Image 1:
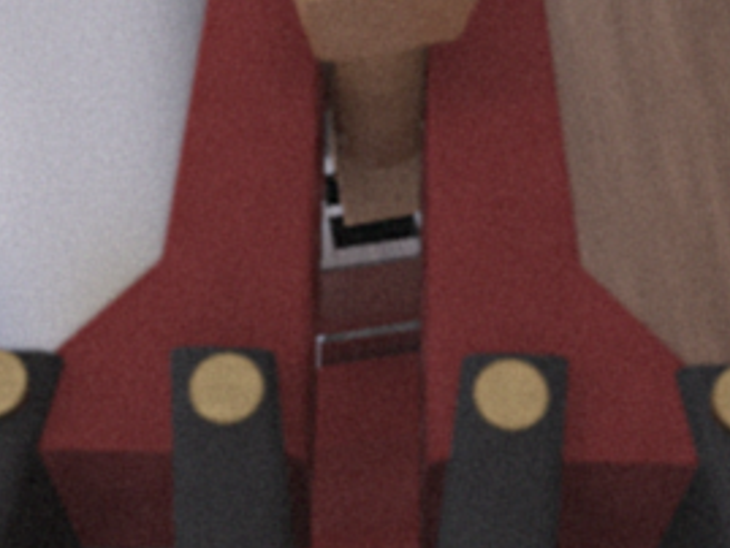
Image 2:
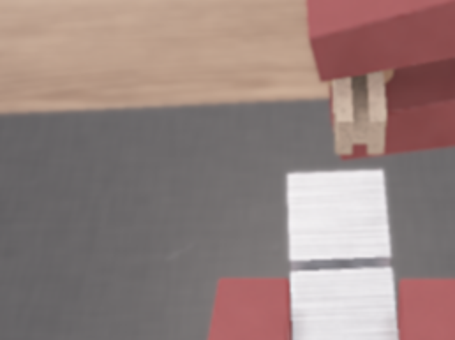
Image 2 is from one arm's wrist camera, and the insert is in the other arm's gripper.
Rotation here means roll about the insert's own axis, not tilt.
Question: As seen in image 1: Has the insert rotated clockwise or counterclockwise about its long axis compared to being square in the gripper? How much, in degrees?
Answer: 12° counterclockwise
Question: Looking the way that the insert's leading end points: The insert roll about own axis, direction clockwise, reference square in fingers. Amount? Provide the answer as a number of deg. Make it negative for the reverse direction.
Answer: -12
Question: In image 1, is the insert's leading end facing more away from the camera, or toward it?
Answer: Away
